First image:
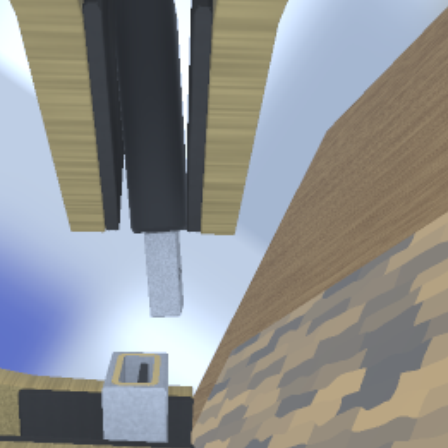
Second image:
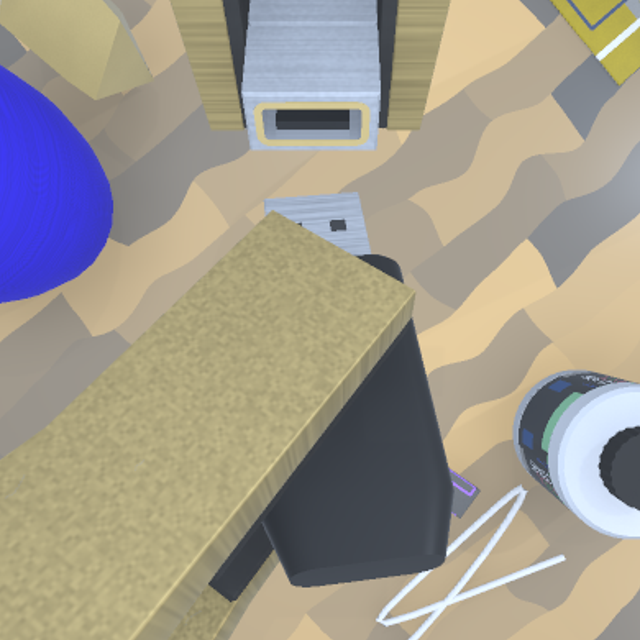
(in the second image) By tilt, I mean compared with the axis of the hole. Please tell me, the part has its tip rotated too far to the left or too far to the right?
Too far to the left.

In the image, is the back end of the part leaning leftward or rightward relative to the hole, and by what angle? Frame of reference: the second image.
Rightward, 7.2°

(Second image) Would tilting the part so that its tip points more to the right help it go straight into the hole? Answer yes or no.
yes

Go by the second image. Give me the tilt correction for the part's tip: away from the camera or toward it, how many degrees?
Toward the camera, 5.3°

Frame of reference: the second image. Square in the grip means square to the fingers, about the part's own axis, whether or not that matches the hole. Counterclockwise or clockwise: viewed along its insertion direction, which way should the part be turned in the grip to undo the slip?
It should be turned counterclockwise in the grip.

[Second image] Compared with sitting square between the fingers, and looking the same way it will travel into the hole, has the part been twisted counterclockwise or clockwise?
clockwise

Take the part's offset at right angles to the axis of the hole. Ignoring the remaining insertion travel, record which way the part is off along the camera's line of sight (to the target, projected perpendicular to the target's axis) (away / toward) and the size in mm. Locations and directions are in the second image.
Away, 4.8 mm
